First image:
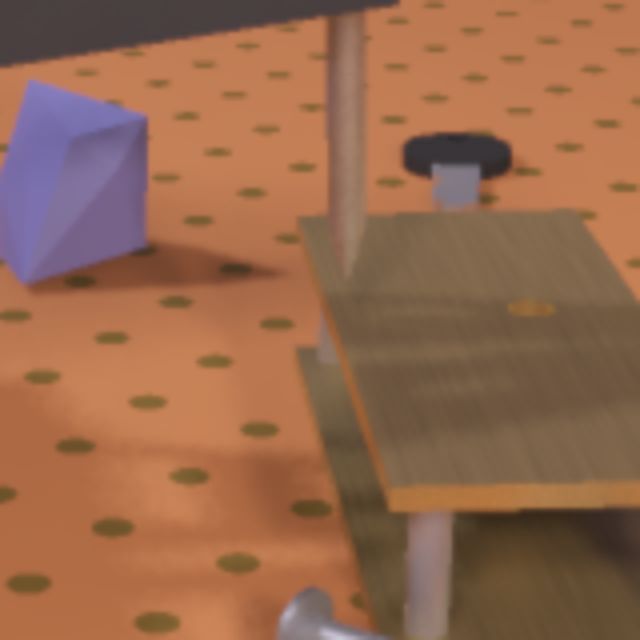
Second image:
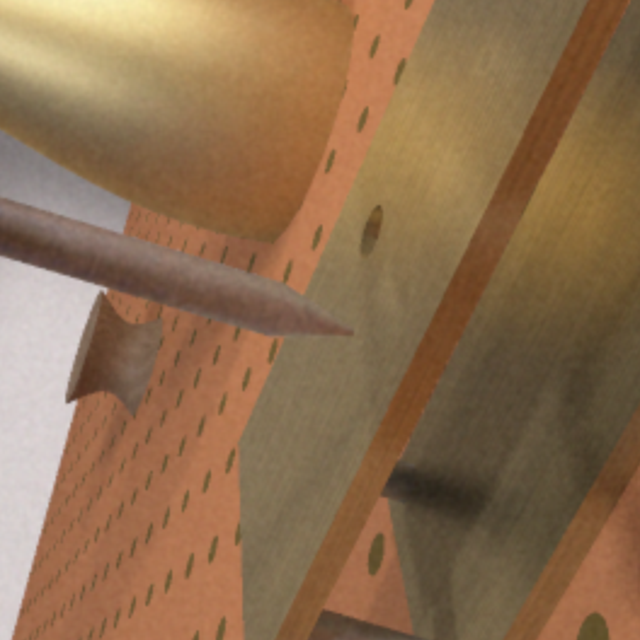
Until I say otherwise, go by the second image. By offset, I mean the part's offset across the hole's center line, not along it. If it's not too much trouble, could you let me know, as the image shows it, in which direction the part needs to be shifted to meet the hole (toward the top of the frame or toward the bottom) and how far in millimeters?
Toward the top of the frame, 9.9 mm
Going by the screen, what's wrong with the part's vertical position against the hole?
It's low
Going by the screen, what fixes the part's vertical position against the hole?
Bring it higher
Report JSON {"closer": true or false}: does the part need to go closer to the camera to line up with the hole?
{"closer": false}
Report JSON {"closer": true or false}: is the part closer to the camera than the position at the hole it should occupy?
{"closer": true}
